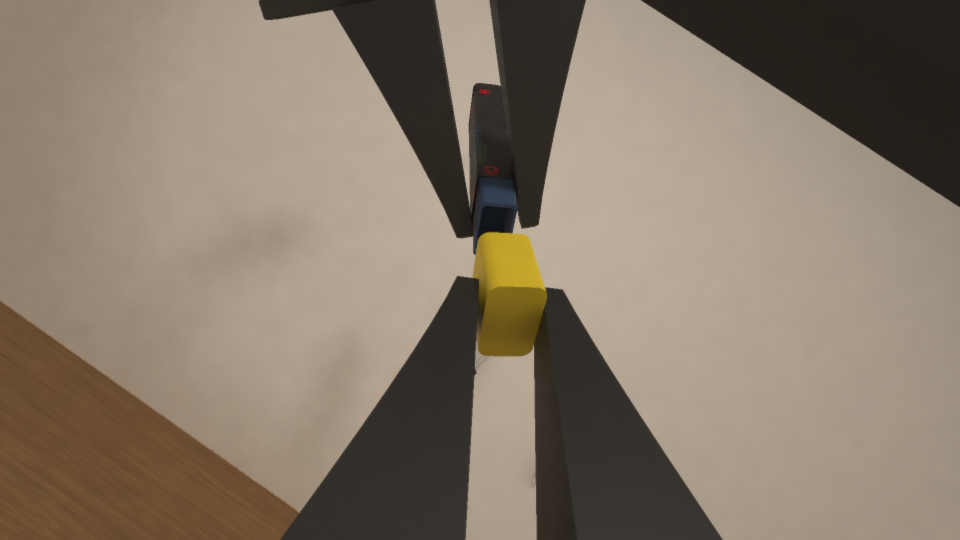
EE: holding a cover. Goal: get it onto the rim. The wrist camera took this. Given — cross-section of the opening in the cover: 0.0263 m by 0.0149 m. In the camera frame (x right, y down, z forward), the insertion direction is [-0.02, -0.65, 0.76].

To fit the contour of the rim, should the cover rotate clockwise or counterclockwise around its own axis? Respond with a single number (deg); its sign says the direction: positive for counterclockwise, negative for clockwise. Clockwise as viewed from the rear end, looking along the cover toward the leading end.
0
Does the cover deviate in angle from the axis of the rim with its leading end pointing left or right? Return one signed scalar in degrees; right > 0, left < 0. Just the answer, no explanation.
-5
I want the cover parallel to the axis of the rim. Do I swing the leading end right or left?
right
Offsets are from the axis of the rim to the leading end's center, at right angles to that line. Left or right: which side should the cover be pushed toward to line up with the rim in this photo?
left
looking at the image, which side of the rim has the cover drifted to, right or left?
right
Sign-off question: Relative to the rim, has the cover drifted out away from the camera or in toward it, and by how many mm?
In toward the camera, 2.4 mm
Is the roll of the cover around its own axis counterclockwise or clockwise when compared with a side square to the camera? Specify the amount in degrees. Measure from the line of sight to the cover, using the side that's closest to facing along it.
18° clockwise
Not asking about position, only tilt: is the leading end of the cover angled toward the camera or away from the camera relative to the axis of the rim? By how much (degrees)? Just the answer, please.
1° away
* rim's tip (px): (494, 231)
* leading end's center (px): (499, 267)
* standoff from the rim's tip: 24.7 mm
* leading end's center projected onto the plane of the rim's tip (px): (495, 226)
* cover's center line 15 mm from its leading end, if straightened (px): (501, 297)
